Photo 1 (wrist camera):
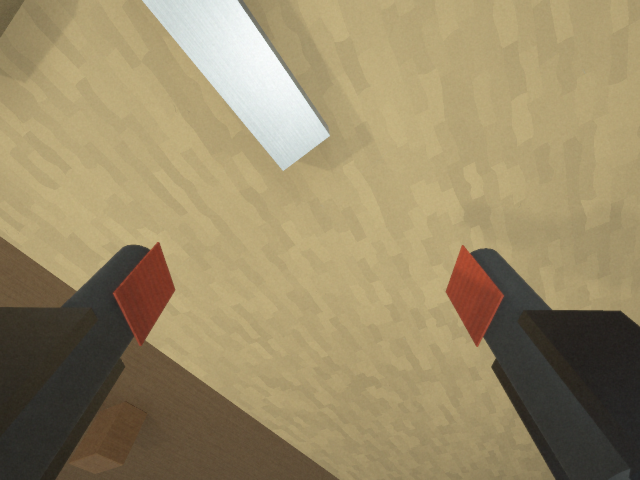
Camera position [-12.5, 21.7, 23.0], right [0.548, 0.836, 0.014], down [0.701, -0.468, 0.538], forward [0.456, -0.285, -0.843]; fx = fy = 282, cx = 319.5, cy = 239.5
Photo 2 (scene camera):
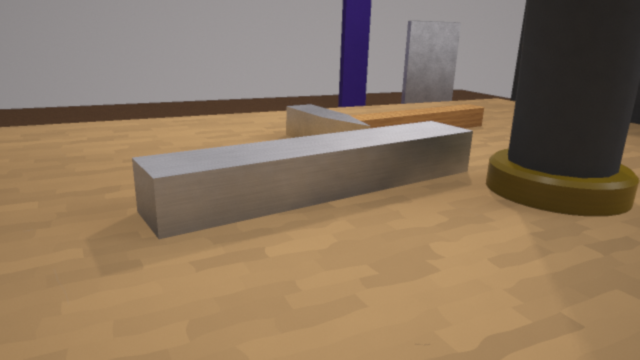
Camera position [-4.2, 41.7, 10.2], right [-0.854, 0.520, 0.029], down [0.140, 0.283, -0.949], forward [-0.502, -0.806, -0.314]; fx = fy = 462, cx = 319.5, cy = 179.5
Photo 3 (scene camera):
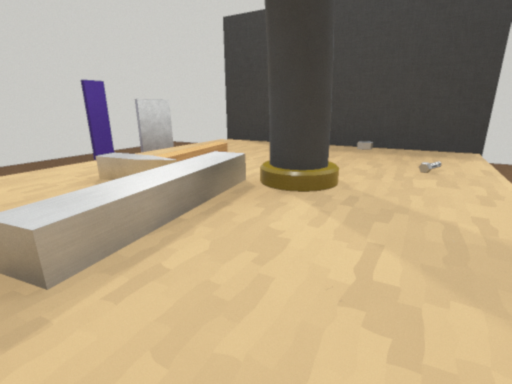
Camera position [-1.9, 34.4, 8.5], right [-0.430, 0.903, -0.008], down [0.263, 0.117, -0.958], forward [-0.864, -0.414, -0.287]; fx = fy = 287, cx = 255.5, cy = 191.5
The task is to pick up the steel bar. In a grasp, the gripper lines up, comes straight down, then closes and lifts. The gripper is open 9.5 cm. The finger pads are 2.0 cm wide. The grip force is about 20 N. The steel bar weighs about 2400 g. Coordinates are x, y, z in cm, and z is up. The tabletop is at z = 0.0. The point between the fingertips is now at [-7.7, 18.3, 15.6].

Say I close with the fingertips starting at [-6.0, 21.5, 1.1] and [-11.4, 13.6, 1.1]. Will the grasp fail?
Yes.
